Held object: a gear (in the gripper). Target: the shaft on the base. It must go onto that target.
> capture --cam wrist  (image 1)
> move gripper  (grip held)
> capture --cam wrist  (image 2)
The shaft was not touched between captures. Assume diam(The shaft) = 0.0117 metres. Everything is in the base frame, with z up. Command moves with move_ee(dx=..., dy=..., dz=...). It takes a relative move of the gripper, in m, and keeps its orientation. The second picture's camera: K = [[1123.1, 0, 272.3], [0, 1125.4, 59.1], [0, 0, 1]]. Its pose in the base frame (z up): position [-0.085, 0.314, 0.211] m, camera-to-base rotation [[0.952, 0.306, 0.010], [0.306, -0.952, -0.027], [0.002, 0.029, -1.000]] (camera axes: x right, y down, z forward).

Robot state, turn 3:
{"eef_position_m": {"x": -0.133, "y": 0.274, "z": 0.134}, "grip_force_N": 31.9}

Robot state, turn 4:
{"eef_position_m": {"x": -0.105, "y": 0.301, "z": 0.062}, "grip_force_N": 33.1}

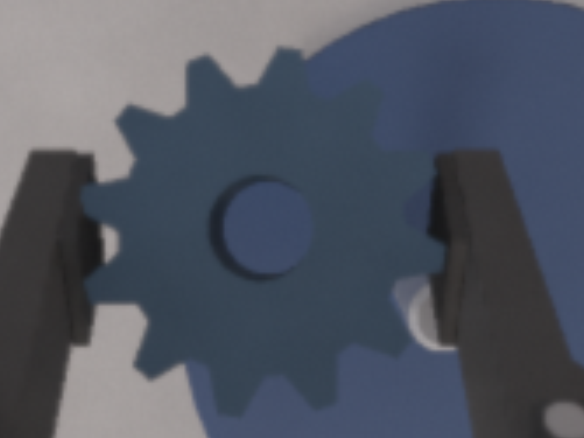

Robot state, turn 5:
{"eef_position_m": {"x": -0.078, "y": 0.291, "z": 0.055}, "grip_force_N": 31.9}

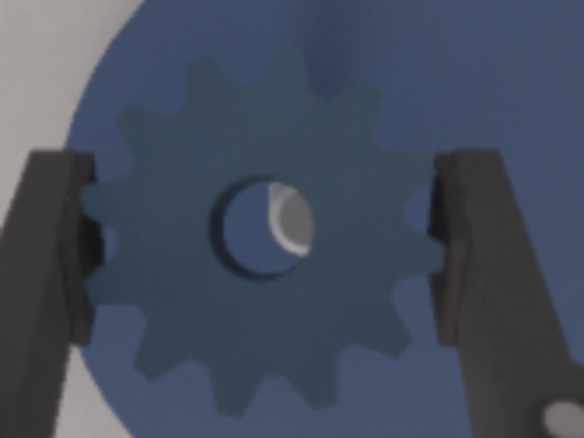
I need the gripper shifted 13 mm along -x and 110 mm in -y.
move_ee(dx=-0.013, dy=-0.110, dz=0.000)
